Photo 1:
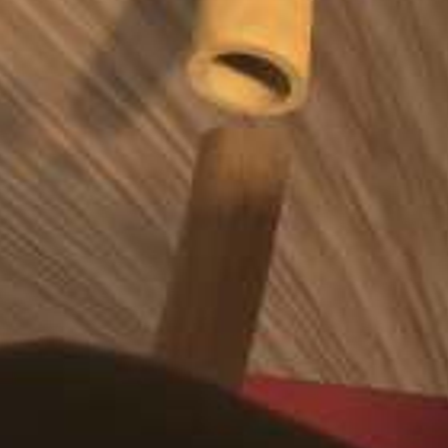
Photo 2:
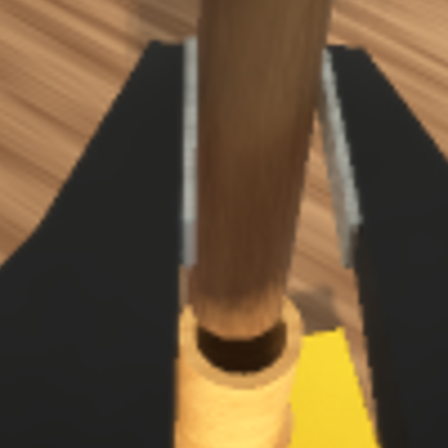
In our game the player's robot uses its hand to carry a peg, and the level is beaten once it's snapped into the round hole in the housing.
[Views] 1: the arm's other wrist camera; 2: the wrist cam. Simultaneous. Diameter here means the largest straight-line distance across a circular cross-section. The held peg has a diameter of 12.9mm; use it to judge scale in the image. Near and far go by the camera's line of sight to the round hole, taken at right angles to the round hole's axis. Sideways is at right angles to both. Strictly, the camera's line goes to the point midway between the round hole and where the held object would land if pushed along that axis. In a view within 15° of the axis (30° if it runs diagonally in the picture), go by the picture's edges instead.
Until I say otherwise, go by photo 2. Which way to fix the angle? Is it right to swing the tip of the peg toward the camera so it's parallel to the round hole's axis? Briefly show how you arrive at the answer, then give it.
If it were straight, the peg would be seen about 27° from end-on
It's seen about 31° from end-on
Its rear end leans 31 - 27 = 4° away from the camera, so its tip points toward the camera
So: no
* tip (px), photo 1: (244, 150)
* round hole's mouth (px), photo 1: (246, 81)
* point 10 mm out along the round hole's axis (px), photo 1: (238, 139)
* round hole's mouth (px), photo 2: (241, 332)
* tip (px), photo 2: (236, 297)
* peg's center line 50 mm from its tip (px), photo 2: (261, 43)
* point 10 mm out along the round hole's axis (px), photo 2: (245, 301)
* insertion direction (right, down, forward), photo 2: [-0.01, 0.64, 0.77]
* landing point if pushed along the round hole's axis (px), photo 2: (232, 332)
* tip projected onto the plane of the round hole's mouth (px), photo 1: (253, 85)

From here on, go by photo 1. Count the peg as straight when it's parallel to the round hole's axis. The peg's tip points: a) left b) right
b

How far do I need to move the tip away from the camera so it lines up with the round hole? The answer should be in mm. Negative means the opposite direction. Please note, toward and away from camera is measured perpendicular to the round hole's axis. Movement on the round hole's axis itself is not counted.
-0.6
